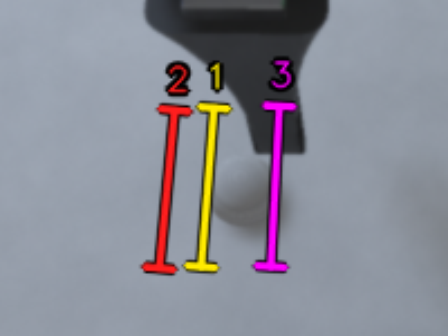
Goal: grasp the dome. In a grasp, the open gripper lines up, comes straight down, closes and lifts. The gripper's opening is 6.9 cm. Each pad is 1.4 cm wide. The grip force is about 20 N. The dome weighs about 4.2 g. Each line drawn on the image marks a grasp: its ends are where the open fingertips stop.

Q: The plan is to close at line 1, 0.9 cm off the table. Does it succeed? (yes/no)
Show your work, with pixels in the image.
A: Open fingertips: [201, 266] and [214, 107]
Way in: clear.
The fingers overlap it by 0.5 cm from their tips.
They meet a corner or a slope.
That's too steep for friction to hold.
Answer: no
